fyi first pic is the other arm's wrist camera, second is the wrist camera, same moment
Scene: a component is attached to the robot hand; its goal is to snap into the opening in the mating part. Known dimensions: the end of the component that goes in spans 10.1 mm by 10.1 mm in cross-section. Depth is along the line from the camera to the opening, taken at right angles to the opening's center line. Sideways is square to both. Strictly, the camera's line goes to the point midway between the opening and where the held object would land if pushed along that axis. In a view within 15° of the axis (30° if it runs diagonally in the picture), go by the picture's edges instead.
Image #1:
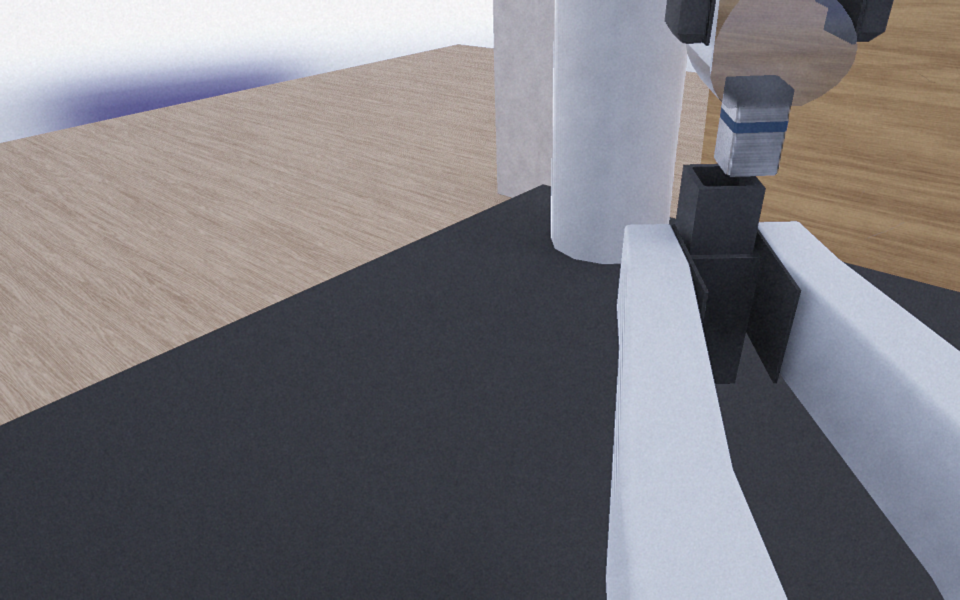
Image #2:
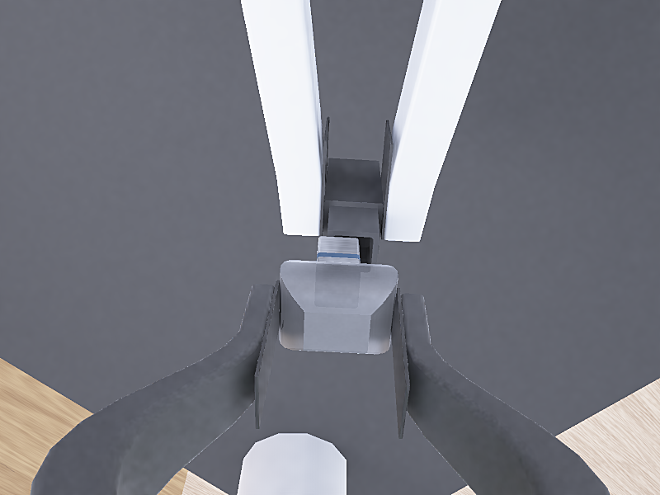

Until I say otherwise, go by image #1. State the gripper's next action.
Shift the component 0.38 cm left. Then push it straight in.
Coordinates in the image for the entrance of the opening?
(723, 175)
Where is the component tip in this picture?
(744, 166)
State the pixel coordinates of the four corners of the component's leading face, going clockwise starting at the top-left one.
(714, 158), (760, 156), (777, 175), (727, 176)
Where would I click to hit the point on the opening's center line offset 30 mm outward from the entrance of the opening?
(749, 20)
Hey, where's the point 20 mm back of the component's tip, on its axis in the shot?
(762, 65)
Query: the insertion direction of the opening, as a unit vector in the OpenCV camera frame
[0.02, 0.85, 0.53]
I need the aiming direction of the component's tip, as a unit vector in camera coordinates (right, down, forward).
[0.04, 0.84, 0.54]
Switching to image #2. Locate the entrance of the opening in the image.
(351, 254)
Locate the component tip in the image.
(337, 254)
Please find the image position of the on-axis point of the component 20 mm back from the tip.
(337, 296)
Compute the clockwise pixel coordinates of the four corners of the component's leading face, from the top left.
(319, 236), (358, 238), (355, 271), (318, 269)
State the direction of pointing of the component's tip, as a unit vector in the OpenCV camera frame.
[0.02, -0.47, 0.88]
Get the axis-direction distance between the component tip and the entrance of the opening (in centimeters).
0.24
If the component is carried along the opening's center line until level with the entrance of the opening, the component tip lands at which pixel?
(337, 249)
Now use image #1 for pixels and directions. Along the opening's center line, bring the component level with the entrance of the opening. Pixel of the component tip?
(742, 177)
